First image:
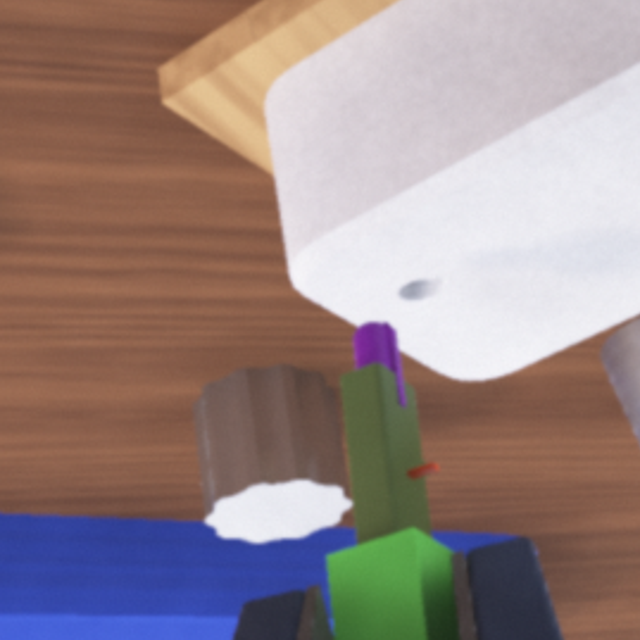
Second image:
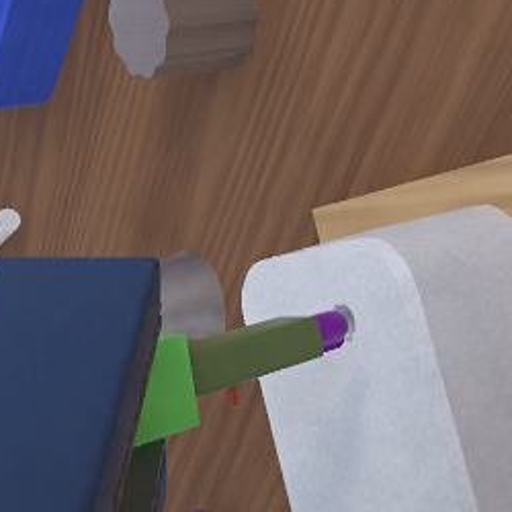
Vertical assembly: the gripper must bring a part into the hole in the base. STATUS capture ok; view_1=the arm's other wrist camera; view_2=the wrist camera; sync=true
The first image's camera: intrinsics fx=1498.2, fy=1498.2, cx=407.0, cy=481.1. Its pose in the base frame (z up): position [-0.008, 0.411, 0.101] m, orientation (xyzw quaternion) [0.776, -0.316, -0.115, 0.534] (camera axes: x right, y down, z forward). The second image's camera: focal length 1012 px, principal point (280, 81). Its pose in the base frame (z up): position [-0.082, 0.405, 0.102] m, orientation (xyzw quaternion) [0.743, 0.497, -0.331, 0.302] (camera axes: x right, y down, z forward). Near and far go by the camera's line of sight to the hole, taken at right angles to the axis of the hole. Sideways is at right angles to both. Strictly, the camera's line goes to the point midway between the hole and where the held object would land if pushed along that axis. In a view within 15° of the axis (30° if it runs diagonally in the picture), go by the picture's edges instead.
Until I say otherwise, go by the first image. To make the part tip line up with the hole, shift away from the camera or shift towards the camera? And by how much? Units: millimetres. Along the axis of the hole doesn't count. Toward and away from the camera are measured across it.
Away, 7.1 mm

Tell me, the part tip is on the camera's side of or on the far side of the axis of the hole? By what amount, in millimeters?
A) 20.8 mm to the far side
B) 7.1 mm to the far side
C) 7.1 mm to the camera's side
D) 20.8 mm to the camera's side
C

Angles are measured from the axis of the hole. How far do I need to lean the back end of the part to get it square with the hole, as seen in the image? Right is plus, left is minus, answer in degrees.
3°

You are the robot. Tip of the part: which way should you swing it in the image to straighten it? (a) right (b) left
b
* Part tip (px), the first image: (371, 328)
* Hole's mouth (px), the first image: (419, 291)
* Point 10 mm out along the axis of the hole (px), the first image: (436, 380)
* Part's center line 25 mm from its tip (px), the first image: (400, 583)
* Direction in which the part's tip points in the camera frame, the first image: [-0.11, -0.90, 0.42]
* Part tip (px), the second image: (339, 324)
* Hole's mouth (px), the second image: (343, 320)
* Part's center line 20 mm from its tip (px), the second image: (189, 369)
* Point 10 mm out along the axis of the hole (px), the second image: (278, 343)
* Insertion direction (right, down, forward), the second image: [0.79, -0.12, 0.60]
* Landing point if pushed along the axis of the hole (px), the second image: (387, 307)
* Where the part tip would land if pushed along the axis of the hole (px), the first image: (359, 262)

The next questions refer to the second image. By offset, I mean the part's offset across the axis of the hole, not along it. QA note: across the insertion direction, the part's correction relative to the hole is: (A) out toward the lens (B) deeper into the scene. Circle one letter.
B

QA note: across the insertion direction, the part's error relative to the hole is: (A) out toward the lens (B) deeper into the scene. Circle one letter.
A

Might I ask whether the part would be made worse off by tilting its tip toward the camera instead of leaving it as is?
No

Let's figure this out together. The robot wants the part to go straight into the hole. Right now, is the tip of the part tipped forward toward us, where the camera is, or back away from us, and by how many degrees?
Back away from us, 3 degrees.
